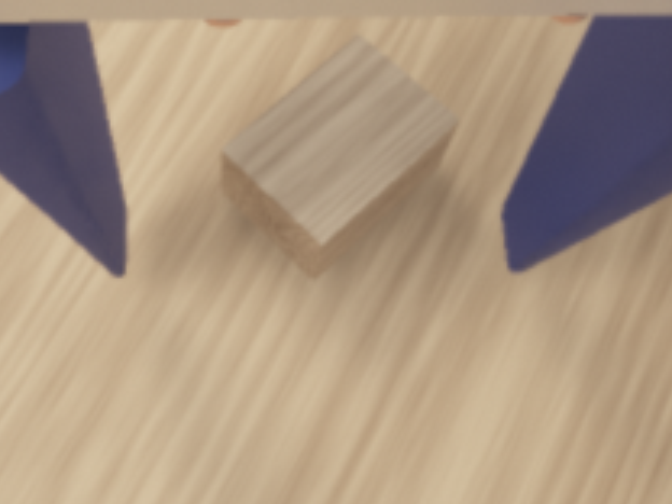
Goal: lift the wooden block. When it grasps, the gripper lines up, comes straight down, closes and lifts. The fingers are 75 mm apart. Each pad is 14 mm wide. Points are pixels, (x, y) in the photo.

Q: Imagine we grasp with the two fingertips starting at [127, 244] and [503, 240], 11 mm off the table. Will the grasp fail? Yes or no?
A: Yes
